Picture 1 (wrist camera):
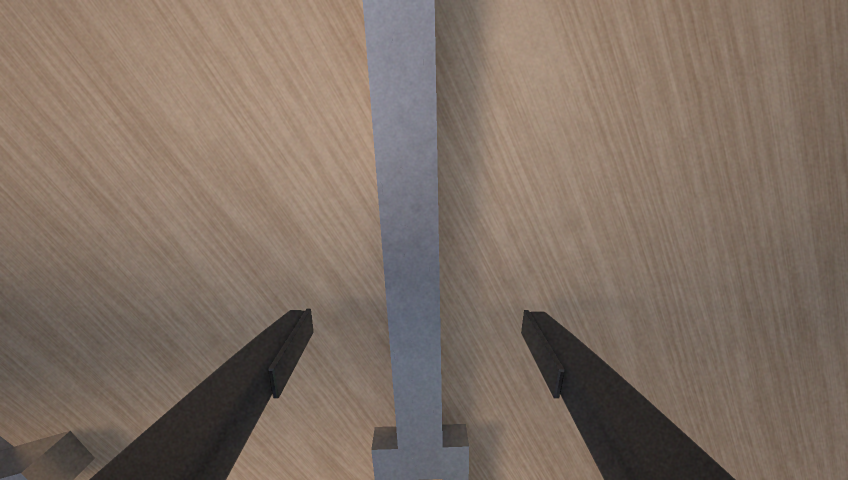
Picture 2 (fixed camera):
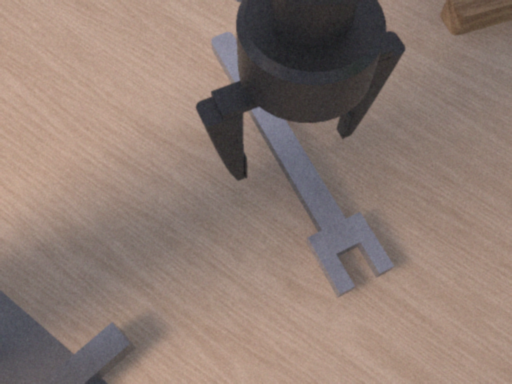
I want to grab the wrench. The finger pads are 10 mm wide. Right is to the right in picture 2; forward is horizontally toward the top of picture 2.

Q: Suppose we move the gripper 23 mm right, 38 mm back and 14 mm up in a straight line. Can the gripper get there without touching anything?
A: Yes.
